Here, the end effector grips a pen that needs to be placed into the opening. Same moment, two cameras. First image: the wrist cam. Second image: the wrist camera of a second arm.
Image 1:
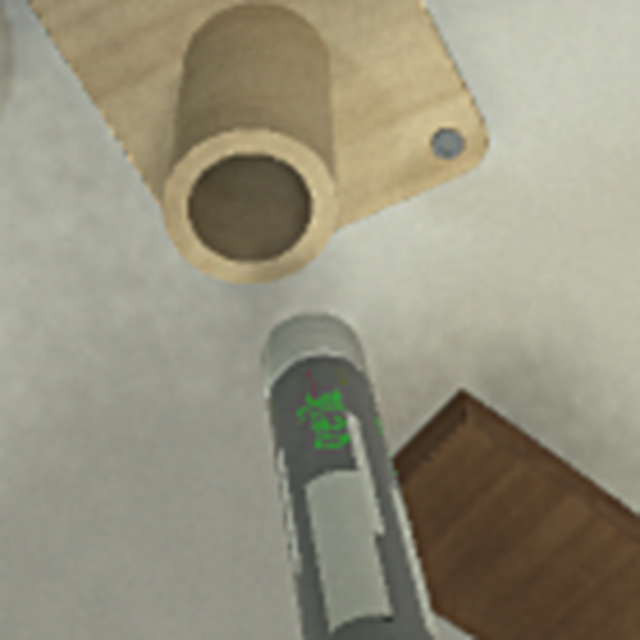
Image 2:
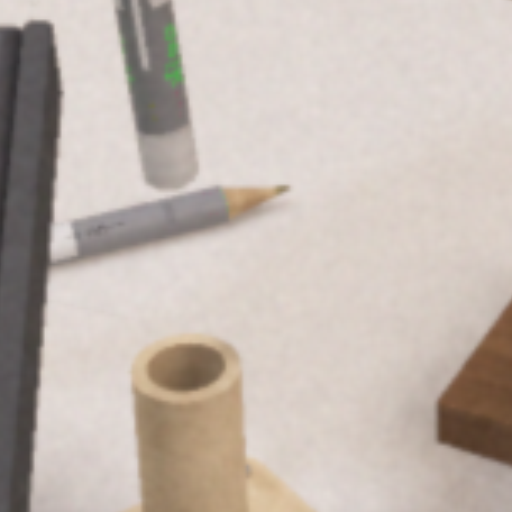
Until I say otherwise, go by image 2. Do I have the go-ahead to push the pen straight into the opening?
Not yet. Tilt the pen's back end 5.0° to the right and 3.7° nearer to the camera, pivoting on its leading end. Move the pen 6.1 mm nearer to the camera. Then slide it straight in.
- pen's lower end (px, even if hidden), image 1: [310, 353]
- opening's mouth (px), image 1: [250, 208]
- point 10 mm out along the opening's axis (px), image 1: [248, 247]
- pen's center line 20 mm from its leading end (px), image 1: [330, 449]
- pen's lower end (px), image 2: [172, 180]
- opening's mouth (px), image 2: [186, 366]
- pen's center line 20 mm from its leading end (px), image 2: [154, 70]
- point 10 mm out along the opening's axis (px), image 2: [182, 318]
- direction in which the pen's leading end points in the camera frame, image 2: [0.11, 0.93, 0.36]
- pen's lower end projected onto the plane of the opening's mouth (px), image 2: [183, 345]
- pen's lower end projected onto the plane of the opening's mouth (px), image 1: [307, 208]
